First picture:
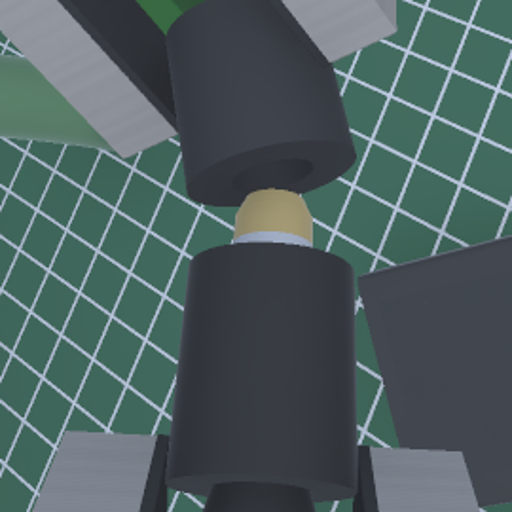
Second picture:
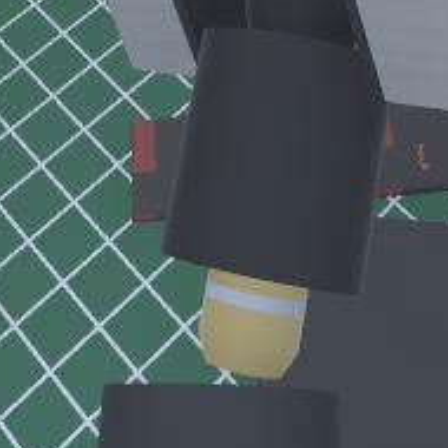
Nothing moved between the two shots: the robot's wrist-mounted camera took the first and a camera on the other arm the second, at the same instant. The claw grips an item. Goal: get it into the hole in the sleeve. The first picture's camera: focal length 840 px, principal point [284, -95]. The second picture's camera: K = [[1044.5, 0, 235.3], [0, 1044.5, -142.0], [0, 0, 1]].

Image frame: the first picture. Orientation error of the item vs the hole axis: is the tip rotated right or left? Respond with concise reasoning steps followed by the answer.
Tip at [275, 200]
30 mm back along its center line: [263, 441]
If it were straight, that would be at [322, 438]
The difference has a component of 57.7 px left
At about 8.11 px/mm, that's 57.7 / 8.11 = 7.1 mm
Its back end leans asin(7.1 / 30) = 14° that way, so its tip points right
Answer: right

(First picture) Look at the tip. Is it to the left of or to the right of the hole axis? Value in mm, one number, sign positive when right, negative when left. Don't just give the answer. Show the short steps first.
Tip at [275, 200], hole at [272, 175]
Gap along the axis ≈ 2.4 mm
Pushed straight in, it lands at [271, 184]
Its miss has a component of 2.5 px left
Scale that way ≈ 6.87 px/mm
Offset = 2.5 / 6.87 = 0.4 mm
Answer: -0.4

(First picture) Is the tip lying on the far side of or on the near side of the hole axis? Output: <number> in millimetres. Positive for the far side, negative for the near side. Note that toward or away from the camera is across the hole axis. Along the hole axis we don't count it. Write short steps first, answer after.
The first picture: tip at [275, 200], hole at [272, 175]
The second picture: tip at [243, 367], hole at [221, 390]
Let g be the gap along the axis, d the offset away from the first picture's camera, and s the offset to the right in the first picture
s ≈ -0.4 mm
In the first picture it looks 3.5 mm out along the axis: 0.95 g + 0.31 d = 3.5
In the second picture it looks 2.3 mm across the axis (right is positive): 0.49 d - 0.87 s = 2.3
Solving: g = 2.4 mm, d = 4.0 mm
Answer: 4.0

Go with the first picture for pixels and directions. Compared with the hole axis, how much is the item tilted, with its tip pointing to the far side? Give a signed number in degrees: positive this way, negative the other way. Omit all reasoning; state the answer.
6
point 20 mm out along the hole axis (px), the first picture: [302, 325]
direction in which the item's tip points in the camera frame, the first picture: [0.04, -0.75, 0.66]
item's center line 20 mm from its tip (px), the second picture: [276, 179]
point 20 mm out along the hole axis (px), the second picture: [228, 194]
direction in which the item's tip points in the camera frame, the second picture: [-0.19, 0.94, -0.29]
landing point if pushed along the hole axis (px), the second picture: [242, 392]

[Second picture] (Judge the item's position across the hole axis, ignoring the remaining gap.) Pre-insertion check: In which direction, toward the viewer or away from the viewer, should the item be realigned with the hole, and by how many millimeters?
Toward the viewer, 3.3 mm

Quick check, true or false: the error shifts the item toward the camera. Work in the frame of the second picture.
False
